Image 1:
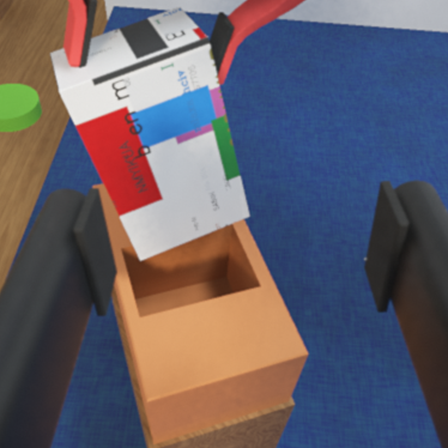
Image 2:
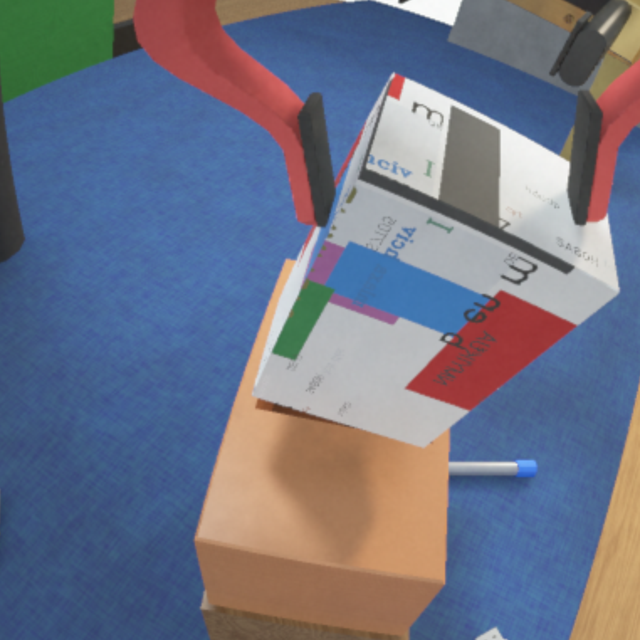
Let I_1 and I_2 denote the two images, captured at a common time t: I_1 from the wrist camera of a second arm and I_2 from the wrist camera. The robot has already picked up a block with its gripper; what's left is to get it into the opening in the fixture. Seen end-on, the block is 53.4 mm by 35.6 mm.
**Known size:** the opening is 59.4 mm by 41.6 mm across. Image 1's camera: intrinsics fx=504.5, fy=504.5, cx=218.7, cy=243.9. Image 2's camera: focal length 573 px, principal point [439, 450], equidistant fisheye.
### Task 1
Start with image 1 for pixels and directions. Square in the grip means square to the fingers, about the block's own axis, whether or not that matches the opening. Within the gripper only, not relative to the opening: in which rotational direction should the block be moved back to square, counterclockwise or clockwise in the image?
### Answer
Counterclockwise
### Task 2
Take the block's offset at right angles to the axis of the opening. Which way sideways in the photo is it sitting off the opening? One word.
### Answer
left
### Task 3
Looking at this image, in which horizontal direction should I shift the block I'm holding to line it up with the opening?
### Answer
To the right.
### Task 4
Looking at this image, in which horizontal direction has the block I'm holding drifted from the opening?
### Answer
To the left.
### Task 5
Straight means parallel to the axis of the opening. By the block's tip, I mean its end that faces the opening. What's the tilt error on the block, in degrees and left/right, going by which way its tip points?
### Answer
14.7° right
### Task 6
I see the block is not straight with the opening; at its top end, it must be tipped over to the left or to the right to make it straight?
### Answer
It must be tipped to the right.
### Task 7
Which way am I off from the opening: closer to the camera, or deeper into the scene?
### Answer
Deeper into the scene.
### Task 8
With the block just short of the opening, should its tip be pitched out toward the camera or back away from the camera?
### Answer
Back away from the camera
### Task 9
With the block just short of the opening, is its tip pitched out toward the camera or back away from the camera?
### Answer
Out toward the camera
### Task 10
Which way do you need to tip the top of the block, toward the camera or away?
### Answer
toward
